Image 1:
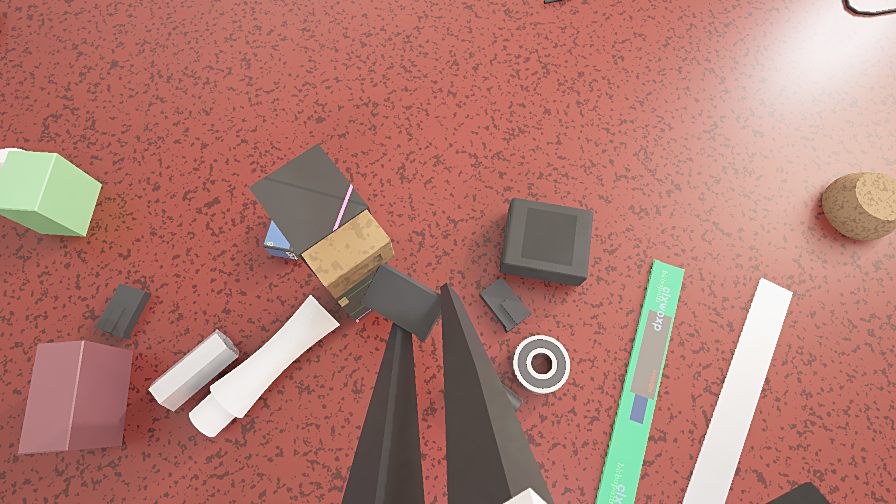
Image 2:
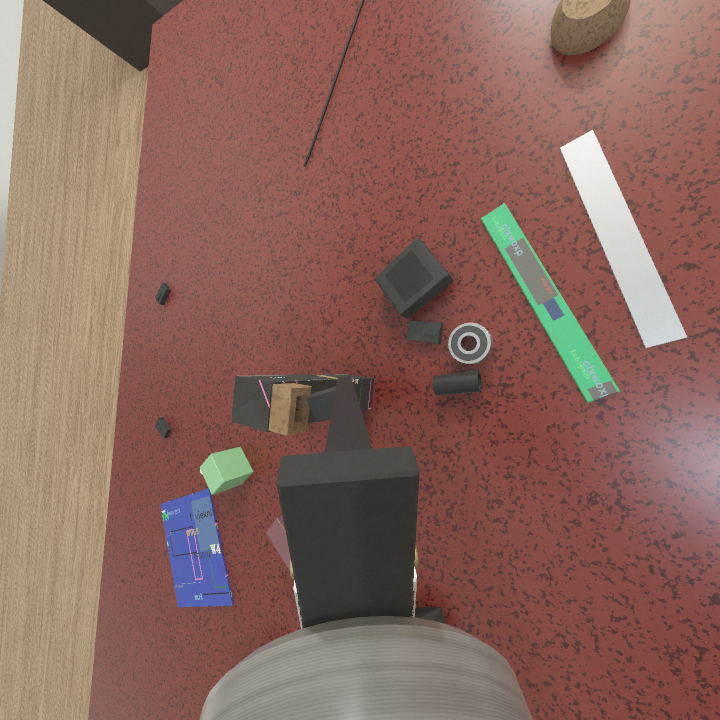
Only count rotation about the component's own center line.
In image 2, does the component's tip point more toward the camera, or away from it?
away
